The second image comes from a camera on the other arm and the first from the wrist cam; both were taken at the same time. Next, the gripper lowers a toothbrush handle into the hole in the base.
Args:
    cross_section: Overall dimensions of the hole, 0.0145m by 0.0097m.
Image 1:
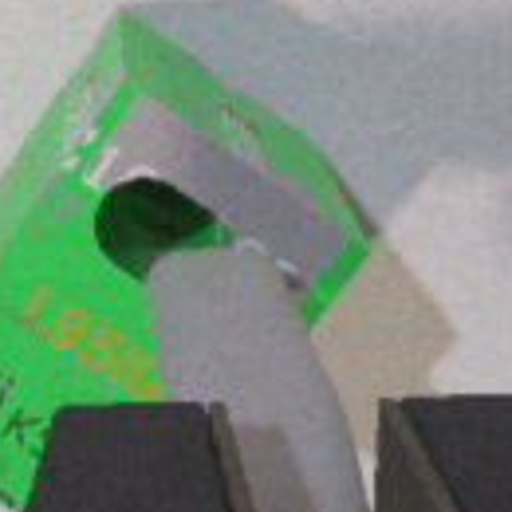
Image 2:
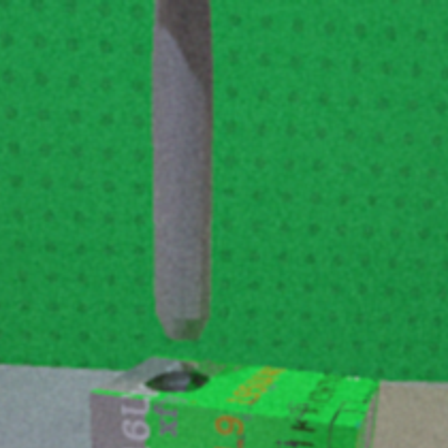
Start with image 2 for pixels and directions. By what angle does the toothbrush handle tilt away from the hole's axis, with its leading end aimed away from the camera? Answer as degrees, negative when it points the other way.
-2
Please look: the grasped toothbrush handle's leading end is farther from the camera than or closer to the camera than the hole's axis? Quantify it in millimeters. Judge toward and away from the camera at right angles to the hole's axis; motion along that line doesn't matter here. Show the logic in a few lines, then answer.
Image 2: leading end at [182, 336], hole at [178, 381]
Image 1: leading end at [209, 277], hole at [164, 239]
Let g be the gap along the axis, d the offset away from image 2's camera, and s the offset to the right in image 2
s ≈ 0.6 mm
In image 2 it looks 7.6 mm out along the axis: 0.97 g + 0.26 d = 7.6
In image 1 it looks 3.7 mm across the axis (right is positive): 0.92 d - 0.39 s = 3.7
Solving: g = 6.7 mm, d = 4.3 mm
So: farther, 4.3 mm
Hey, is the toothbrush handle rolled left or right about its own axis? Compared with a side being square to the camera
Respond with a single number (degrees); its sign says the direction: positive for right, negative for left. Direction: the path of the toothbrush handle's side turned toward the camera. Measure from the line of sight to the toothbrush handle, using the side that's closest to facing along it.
16
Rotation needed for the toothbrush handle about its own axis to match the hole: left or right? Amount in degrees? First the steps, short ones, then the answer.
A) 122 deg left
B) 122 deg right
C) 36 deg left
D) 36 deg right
Across its leading end, its midline runs from [169, 337] to [195, 336]
Matched to the hole, that would run from [169, 335] to [195, 337]
So it's rolled about 36° right
So: C
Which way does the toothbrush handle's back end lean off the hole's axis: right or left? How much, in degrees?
left, 1 deg
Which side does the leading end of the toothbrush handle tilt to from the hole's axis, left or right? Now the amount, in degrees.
right, 1 deg
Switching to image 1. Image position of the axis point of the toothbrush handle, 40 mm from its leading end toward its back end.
[263, 446]
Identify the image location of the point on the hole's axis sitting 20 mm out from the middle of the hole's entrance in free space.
[172, 305]
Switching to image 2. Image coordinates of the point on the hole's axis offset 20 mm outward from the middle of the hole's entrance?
[179, 258]
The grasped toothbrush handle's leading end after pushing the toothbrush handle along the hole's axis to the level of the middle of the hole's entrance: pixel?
[181, 375]
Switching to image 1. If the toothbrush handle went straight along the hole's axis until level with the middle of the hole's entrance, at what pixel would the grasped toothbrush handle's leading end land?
[205, 256]
